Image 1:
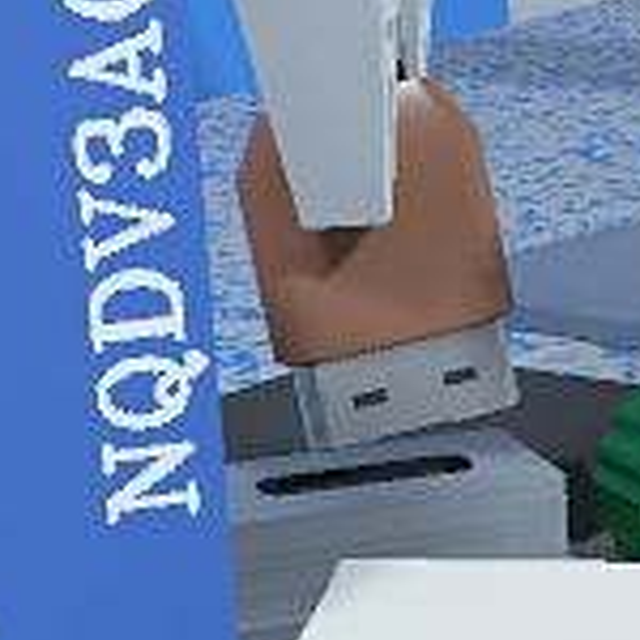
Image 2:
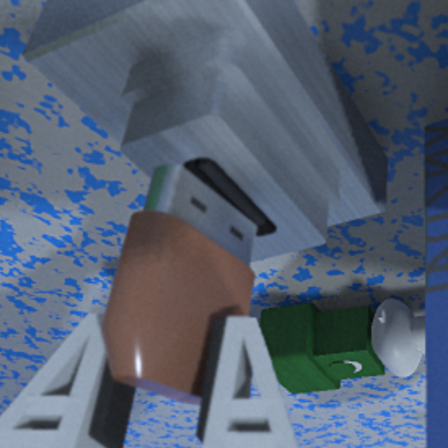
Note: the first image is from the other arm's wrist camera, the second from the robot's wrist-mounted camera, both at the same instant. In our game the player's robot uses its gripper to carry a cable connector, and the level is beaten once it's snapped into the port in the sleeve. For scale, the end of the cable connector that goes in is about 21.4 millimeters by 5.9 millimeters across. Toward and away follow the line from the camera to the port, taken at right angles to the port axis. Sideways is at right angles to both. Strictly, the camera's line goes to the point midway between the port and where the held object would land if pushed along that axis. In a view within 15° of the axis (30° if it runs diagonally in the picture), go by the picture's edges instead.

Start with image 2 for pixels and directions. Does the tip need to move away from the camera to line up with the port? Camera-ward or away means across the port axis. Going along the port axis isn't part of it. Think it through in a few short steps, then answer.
Image 2: tip at x=209, y=200, port at x=233, y=200
Image 1: tip at x=414, y=425, port at x=364, y=474
Let g be the gap along the axis, d the offset away from image 2's camera, and s the offset to the right in image 2
s ≈ -3.8 mm
In image 2 it looks 0.9 mm out along the axis: 0.78 g + 0.62 d + 0.01 s = 0.9
In image 1 it looks 5.3 mm across the axis (right is positive): -0.88 d - 0.48 s = 5.3
Solving: g = 4.3 mm, d = -4.0 mm
Answer: Yes

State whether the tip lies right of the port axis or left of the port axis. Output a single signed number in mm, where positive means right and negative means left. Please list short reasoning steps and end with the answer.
Tip at x=209, y=200, port at x=233, y=200
Gap along the axis ≈ 4.4 mm
Pushed straight in, it lands at x=213, y=180
Its miss has a component of 23.1 px left
Scale that way ≈ 6.0 px/mm
Offset = 23.1 / 6.0 = 3.8 mm
Answer: -3.8

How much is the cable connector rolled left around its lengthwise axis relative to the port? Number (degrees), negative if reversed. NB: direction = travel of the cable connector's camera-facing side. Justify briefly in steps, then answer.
Across its tip, its midline runs from x=162, y=163 to x=248, y=230
Matched to the port, that would run from x=163, y=163 to x=247, y=230
So it's rolled about 1° left
Answer: 1

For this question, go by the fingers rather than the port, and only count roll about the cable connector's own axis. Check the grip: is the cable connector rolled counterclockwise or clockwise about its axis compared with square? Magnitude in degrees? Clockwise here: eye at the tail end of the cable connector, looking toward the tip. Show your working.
Across its tip, its midline runs from x=162, y=163 to x=248, y=230
Square in the fingers, that would run from x=190, y=162 to x=224, y=230
So it's rolled about 26° counterclockwise
Answer: 26 degrees counterclockwise

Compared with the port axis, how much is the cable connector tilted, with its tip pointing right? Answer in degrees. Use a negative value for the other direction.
1

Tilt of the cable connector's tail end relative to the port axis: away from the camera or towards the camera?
Away

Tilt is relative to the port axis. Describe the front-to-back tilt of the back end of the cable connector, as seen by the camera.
Leaning away from the camera
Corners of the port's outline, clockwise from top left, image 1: x=249, y=480, x=459, y=451, x=481, y=469, x=265, y=498
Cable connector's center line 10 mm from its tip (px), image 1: x=394, y=327
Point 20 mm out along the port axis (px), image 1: x=351, y=278
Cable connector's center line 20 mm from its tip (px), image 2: x=185, y=308
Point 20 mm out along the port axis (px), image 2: x=215, y=294
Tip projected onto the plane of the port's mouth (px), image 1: x=417, y=467

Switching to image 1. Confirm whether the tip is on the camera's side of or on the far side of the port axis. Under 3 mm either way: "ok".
ok

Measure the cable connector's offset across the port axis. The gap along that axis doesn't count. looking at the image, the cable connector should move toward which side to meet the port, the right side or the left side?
the left side

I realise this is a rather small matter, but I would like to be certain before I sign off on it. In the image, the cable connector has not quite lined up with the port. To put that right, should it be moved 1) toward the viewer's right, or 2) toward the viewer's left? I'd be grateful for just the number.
2

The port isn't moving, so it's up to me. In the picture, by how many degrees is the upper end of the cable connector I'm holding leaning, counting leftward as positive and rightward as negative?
8°

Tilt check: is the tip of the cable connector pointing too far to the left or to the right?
right

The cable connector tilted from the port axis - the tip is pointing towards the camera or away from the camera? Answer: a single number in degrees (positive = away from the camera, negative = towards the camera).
-6
